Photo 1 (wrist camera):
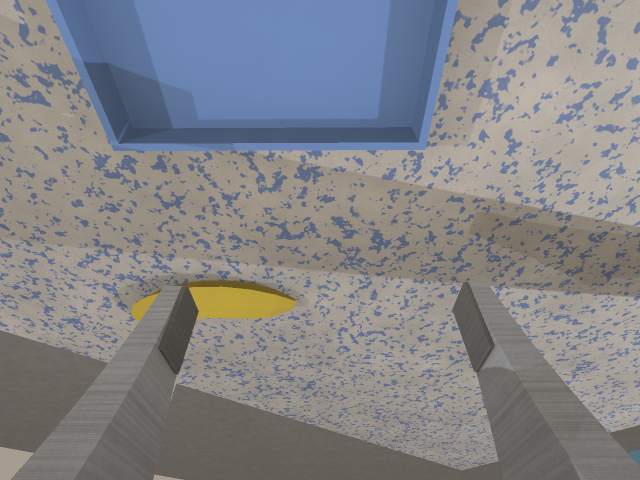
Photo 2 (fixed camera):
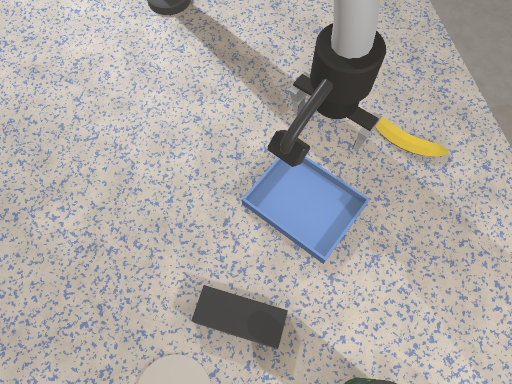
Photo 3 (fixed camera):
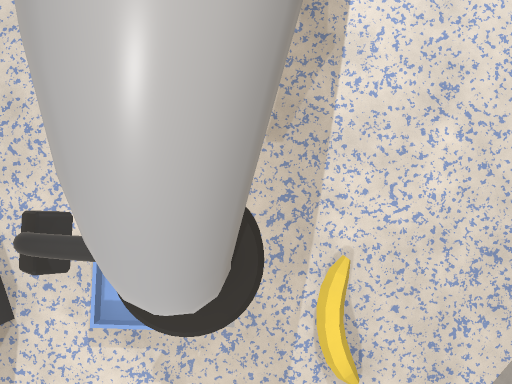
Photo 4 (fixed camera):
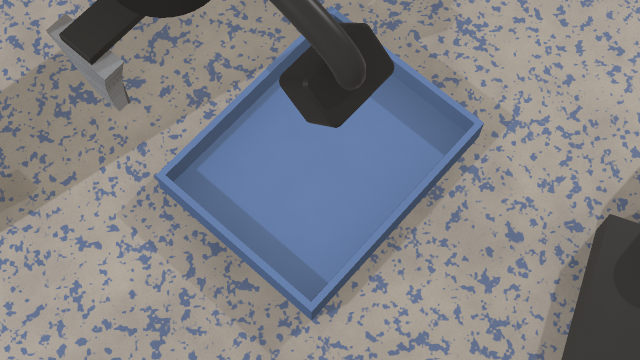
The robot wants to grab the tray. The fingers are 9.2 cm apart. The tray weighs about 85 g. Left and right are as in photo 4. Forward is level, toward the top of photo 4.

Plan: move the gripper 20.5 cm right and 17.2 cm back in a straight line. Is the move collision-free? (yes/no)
yes
